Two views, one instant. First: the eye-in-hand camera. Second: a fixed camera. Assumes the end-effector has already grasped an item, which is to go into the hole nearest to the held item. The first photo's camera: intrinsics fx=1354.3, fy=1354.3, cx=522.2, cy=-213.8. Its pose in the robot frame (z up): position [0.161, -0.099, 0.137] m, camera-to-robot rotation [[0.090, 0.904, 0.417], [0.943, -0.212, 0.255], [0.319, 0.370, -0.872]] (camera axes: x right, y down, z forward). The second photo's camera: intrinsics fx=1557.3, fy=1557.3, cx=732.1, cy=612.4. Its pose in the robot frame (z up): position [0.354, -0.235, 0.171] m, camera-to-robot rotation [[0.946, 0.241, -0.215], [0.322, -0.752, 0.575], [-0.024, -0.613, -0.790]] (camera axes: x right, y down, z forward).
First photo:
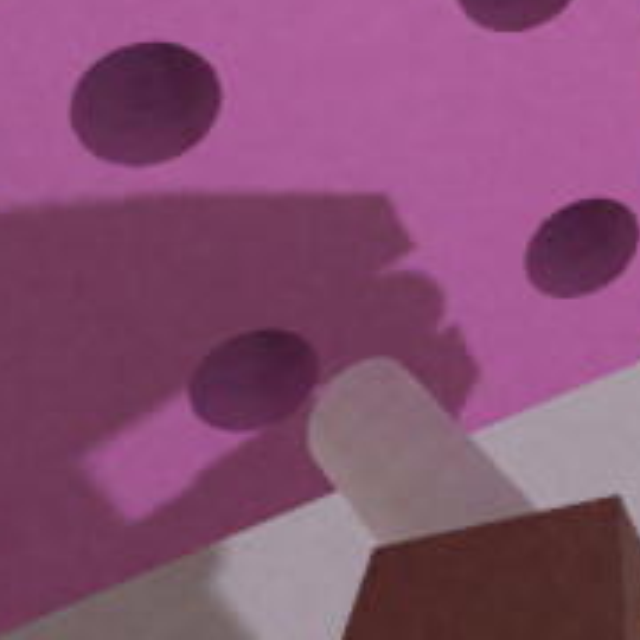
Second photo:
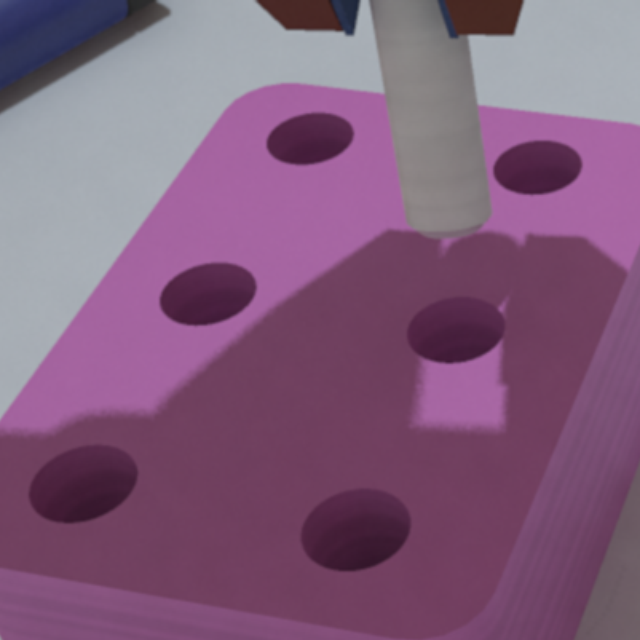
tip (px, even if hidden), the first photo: (353, 405)
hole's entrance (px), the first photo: (255, 381)
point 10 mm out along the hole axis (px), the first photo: (270, 462)
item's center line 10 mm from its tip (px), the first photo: (407, 467)
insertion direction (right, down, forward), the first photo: [-0.32, -0.37, 0.87]
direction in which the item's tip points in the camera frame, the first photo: [-0.56, -0.18, 0.81]
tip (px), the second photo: (451, 227)
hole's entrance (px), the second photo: (456, 329)
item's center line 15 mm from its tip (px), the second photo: (433, 110)
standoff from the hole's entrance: 9.4 mm
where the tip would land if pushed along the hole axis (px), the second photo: (462, 284)
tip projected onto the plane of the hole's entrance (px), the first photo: (333, 332)

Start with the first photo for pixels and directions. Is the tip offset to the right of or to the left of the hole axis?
right

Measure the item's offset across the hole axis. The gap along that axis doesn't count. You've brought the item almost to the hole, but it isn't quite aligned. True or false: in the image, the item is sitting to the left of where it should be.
False

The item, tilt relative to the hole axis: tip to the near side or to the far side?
far side

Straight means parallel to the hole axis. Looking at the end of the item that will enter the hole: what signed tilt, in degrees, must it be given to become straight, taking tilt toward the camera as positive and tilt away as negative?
7°

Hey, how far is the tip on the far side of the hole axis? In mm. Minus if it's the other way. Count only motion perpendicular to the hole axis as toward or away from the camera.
-2.9

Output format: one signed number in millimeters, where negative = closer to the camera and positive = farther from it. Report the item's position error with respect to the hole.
-2.9

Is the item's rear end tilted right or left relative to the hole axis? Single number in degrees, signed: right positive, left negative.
17

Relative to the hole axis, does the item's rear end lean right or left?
right

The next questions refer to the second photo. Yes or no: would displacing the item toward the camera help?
Yes

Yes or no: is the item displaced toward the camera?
No
